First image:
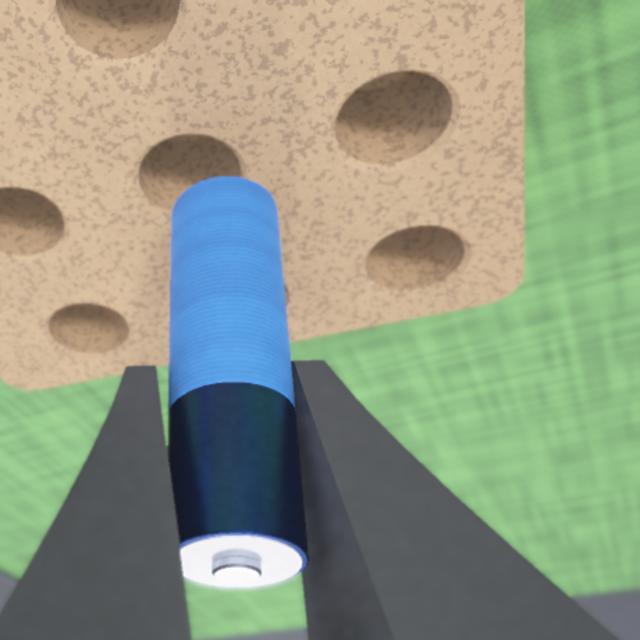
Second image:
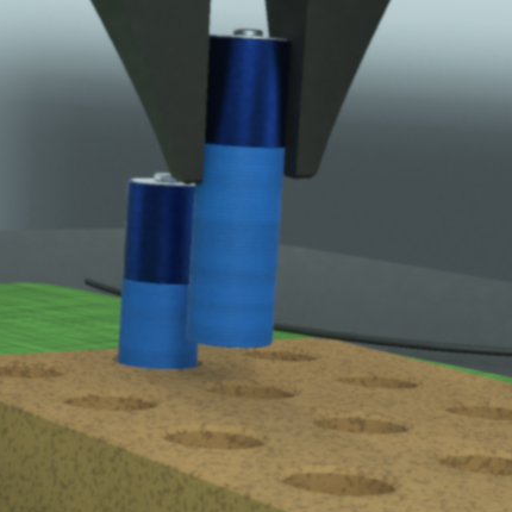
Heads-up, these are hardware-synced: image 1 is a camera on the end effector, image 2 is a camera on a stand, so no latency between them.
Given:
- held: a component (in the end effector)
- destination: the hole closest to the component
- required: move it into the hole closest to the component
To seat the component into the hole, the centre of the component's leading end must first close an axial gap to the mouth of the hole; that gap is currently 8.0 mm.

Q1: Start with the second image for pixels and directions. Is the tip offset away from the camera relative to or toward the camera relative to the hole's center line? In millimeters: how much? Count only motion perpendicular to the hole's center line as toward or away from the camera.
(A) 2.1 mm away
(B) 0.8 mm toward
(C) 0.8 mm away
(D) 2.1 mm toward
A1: D

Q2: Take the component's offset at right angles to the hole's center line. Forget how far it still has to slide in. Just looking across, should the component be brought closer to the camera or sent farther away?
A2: farther away

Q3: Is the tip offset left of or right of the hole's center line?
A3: left

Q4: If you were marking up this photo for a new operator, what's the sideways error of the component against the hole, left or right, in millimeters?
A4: Left, 4.2 mm
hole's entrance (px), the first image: x=189, y=179
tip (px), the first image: x=223, y=215
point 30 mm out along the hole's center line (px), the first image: x=189, y=346
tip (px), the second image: x=229, y=342
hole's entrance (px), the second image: x=251, y=389
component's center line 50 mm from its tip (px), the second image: x=247, y=37
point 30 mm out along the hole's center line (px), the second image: x=262, y=209
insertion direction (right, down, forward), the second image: [-0.06, 0.99, 0.09]
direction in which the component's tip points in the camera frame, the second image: [-0.06, 0.99, 0.09]
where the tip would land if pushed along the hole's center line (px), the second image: x=226, y=390
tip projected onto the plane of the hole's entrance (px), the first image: x=222, y=175
